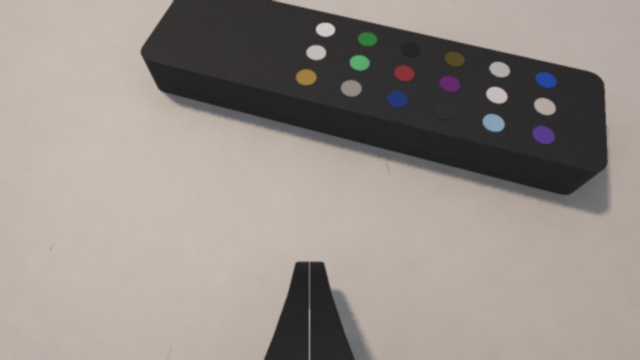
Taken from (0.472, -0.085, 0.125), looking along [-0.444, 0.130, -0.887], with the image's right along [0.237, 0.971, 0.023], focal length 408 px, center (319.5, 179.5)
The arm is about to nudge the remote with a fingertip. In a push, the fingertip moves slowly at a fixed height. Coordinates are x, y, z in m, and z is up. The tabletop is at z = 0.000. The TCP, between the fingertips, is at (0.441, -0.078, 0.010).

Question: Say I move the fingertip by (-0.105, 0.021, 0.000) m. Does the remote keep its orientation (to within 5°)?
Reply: No.

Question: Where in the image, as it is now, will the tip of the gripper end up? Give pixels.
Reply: (302, 6)

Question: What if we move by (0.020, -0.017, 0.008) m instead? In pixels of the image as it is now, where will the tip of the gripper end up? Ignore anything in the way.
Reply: (258, 354)

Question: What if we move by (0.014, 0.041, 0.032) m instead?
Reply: (513, 246)
